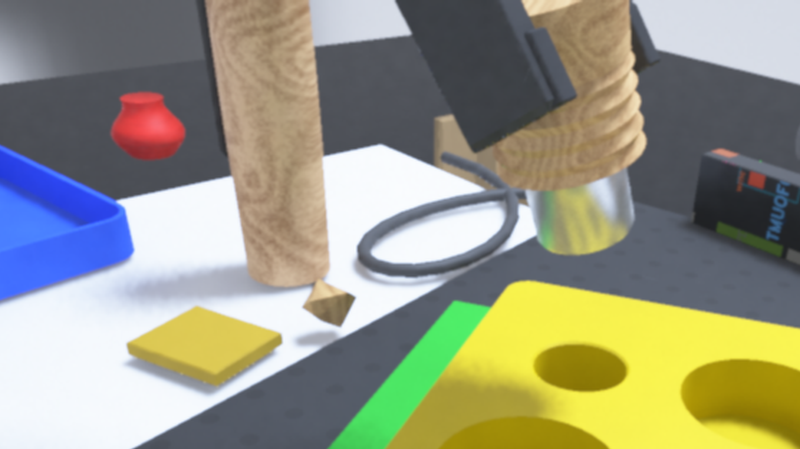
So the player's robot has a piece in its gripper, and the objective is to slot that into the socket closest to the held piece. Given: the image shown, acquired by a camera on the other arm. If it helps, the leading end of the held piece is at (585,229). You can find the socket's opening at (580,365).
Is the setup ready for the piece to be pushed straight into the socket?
No. Tilt the piece's tail end 15 deg to the right and 8 deg further from the camera, pivoting on its lower end. Move the piece 2 mm to the right and 9 mm further from the camera. Then guide it straight in.
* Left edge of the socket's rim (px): (533,361)
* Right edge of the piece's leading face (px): (632,222)
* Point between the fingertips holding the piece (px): (574,104)
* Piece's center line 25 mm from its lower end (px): (567,136)
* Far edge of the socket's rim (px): (582,342)
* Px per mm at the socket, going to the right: 3.4
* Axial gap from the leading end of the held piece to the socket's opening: 46 mm
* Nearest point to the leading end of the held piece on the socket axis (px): (594,216)
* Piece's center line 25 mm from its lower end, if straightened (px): (594,129)
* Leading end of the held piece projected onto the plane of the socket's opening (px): (572,380)
